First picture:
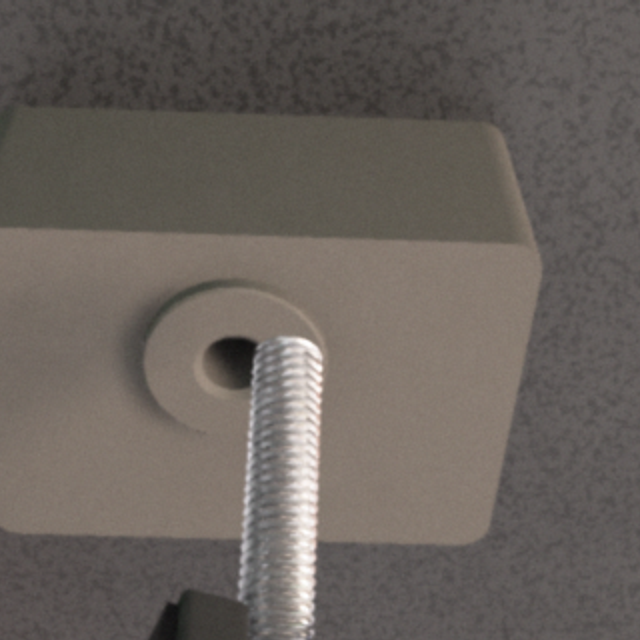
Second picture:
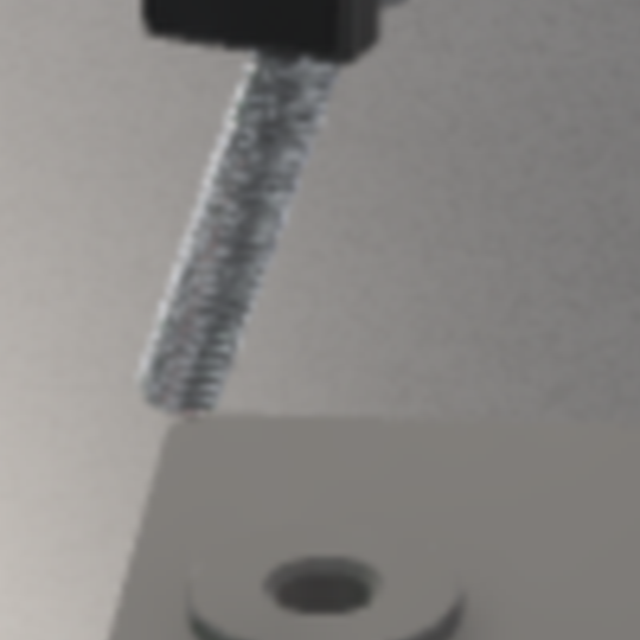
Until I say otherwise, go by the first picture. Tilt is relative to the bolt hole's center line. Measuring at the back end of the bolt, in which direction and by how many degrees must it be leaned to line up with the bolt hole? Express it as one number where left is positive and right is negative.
-2°
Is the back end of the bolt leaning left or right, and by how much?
Left, 2°
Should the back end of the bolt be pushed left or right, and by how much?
Right, 2°
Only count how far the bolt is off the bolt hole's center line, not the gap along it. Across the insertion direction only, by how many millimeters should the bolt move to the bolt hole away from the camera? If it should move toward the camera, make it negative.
+14 mm
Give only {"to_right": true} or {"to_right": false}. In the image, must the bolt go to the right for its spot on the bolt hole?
{"to_right": false}
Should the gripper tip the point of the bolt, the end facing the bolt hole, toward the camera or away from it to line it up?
Away from it
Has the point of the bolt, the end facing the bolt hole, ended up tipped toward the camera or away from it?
Toward the camera
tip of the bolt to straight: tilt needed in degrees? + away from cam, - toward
+19°
